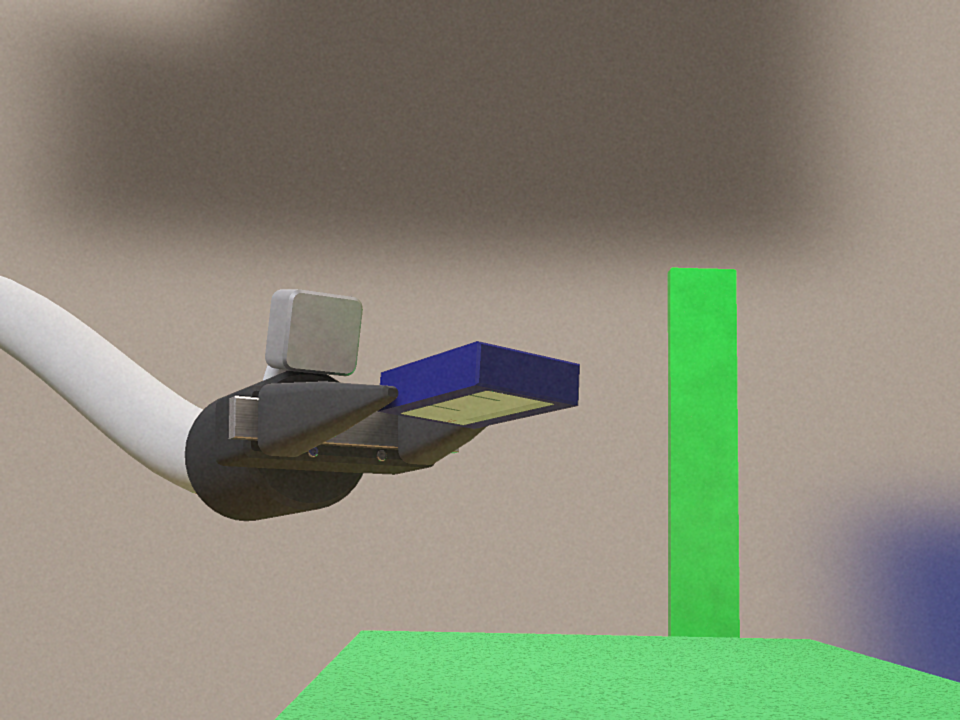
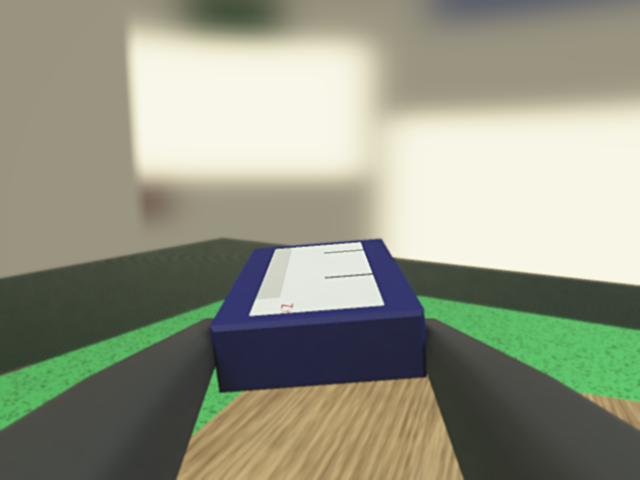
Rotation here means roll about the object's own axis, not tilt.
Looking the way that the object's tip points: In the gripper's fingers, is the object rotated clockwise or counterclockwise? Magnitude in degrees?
5° counterclockwise
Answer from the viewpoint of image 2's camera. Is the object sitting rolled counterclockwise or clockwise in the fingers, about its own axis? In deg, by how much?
5° counterclockwise
